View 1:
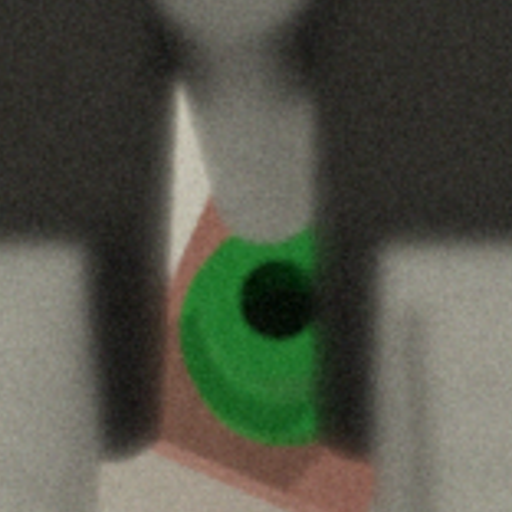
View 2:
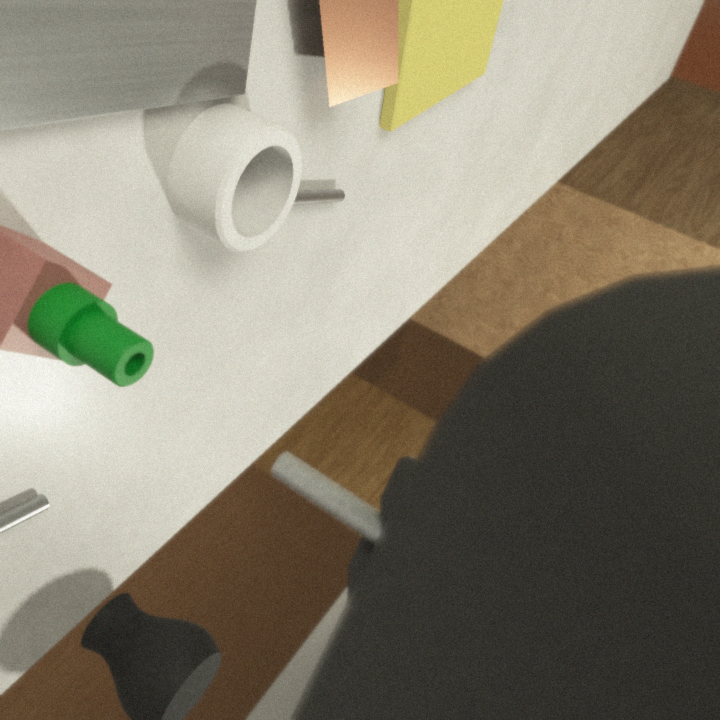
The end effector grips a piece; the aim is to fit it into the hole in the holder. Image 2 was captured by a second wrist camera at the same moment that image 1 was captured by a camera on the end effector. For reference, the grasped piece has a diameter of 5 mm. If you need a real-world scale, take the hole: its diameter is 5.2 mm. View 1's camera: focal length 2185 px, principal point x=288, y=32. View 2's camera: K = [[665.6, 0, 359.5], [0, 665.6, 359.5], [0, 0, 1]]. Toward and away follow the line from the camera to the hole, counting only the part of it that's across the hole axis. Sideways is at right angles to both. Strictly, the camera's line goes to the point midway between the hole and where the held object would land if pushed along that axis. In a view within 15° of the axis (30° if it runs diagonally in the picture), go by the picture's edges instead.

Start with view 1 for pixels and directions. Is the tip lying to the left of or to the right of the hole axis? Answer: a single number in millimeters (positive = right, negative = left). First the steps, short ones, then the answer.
Tip at x=266, y=191, hole at x=279, y=299
Gap along the axis ≈ 36.2 mm
Pushed straight in, it lands at x=285, y=308
Its miss has a component of 5.9 px right
Scale that way ≈ 15.84 px/mm
Offset = 5.9 / 15.84 = 0.4 mm
=> 0.4
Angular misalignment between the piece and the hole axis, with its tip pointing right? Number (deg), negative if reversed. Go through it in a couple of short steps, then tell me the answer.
Tip at x=266, y=191
30 mm back along its center line: x=237, y=10
If it were straight, that would be at x=237, y=10
The difference has a component of 0.0 px left
At about 29.47 px/mm, that's 0.0 / 29.47 = 0.0 mm
Its back end leans asin(0.0 / 30) = 0° that way
=> 0
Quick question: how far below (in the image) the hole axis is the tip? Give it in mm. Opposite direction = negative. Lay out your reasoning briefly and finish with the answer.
Tip at x=266, y=191, hole at x=279, y=299
Gap along the axis ≈ 36.2 mm
Pushed straight in, it lands at x=285, y=308
Its miss has a component of 9.4 px toward the bottom of the picture
Scale that way ≈ 15.78 px/mm
Offset = 9.4 / 15.78 = 0.6 mm
=> 0.6
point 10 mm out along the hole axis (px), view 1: x=274, y=272
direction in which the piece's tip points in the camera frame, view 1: [0.02, 0.27, 0.96]
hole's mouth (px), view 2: x=134, y=364
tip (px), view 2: x=280, y=463
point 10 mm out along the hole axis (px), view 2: x=172, y=389
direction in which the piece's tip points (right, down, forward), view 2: [-0.82, -0.47, 0.32]
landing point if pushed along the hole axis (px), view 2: x=132, y=366
